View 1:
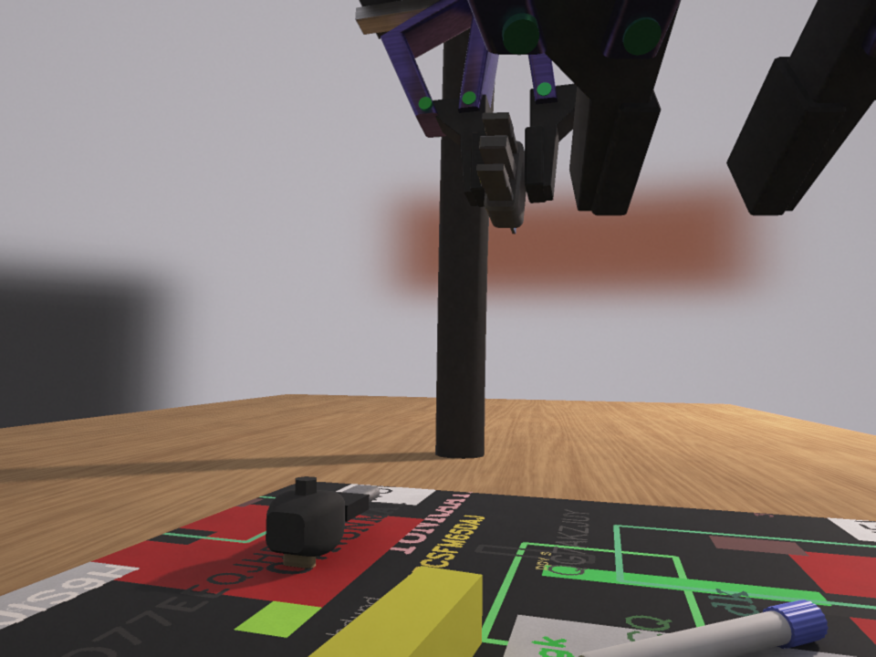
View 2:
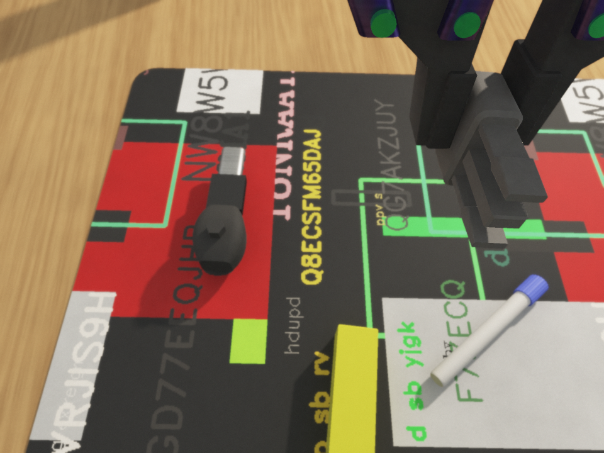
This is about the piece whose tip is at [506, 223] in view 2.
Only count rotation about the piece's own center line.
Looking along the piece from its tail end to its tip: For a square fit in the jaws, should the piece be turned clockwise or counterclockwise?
clockwise

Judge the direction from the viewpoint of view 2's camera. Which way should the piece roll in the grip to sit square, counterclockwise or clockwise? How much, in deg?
counterclockwise, 5°

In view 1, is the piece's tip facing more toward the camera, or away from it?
toward
